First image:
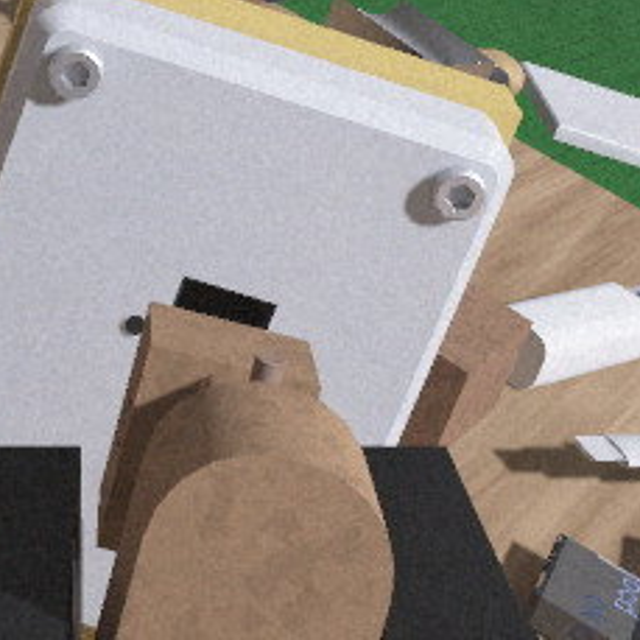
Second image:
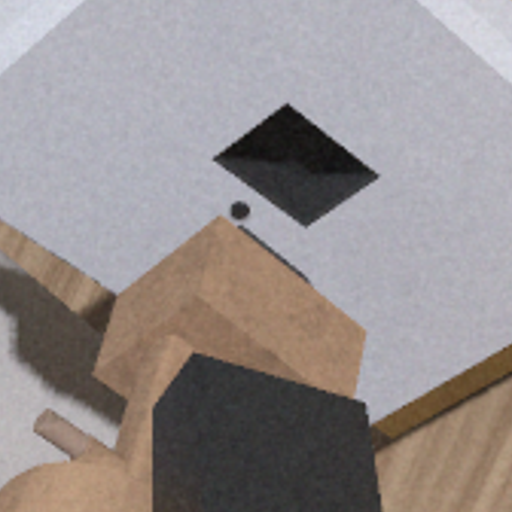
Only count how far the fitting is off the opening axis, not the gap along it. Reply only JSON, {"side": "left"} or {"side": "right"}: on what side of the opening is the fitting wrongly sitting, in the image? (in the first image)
{"side": "left"}
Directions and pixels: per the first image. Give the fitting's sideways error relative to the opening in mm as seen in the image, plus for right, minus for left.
-1 mm
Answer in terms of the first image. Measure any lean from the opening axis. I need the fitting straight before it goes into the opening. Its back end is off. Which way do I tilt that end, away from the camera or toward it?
Away from the camera.
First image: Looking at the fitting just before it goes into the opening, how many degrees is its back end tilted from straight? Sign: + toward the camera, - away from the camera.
+11°
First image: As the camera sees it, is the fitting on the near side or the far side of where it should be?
the near side
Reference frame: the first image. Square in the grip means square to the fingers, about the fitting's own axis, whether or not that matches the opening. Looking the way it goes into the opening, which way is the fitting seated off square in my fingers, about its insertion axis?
Clockwise
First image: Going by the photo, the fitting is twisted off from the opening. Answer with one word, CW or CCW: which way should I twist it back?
CW
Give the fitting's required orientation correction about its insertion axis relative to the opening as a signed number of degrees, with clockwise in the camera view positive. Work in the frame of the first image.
4°
